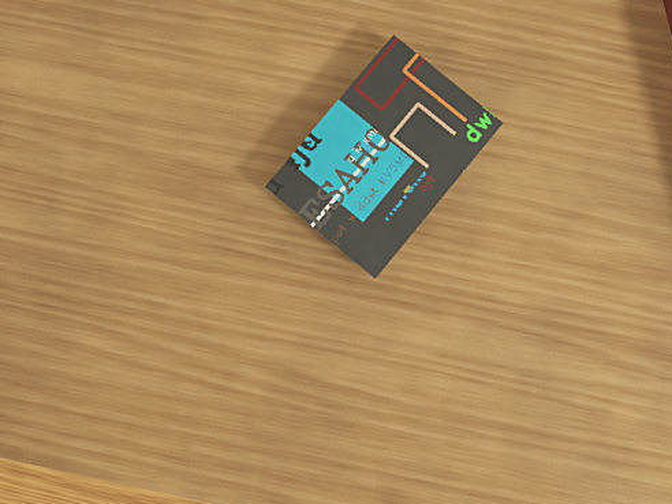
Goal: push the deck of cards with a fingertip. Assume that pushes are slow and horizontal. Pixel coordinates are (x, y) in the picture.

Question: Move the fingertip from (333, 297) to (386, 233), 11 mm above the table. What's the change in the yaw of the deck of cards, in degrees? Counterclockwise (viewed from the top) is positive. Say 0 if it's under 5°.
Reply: 17
